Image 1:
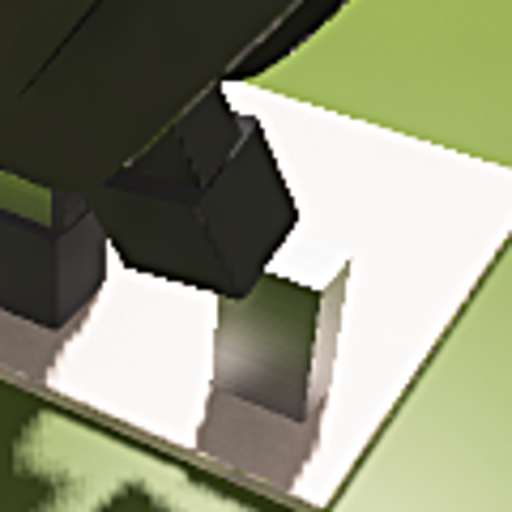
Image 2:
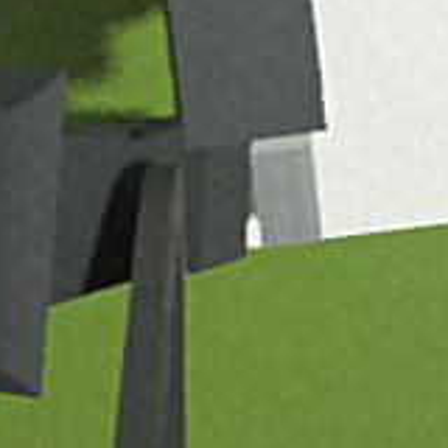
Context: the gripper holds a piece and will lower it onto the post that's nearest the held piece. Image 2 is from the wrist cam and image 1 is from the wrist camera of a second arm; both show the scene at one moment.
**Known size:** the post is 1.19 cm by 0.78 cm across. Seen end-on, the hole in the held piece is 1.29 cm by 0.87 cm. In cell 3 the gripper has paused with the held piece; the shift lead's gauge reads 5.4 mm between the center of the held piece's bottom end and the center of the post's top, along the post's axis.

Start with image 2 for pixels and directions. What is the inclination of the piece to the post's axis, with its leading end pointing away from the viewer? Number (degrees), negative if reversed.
12
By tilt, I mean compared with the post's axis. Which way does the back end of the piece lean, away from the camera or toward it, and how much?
Toward the camera, 12 degrees.
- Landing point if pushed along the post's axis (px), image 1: (208, 284)
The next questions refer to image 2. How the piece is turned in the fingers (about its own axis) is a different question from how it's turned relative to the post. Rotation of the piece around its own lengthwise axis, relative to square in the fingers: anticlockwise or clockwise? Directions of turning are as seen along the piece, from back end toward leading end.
Clockwise
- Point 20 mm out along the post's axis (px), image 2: (285, 259)
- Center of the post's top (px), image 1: (287, 252)
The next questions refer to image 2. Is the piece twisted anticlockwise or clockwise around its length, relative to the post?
Clockwise
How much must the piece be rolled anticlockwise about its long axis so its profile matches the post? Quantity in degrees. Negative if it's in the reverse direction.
7
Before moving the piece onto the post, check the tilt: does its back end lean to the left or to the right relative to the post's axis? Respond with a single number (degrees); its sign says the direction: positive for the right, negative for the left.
-22
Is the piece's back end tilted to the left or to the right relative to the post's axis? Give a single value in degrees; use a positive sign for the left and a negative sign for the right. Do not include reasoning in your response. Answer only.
22
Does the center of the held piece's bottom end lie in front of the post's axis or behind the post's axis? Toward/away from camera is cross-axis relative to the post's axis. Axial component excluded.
In front
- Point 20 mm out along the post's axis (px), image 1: (306, 91)
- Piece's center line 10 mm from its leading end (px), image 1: (176, 175)
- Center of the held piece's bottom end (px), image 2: (206, 185)
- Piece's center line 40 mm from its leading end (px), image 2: (35, 215)
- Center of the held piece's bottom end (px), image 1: (211, 242)
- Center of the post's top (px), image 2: (286, 197)
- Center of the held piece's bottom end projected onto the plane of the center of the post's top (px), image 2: (208, 170)
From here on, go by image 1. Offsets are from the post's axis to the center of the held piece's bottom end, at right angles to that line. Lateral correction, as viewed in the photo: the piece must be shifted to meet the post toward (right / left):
Right
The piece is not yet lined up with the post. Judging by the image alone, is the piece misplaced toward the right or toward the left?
Toward the left
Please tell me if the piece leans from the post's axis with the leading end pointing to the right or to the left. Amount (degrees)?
Right, 22°
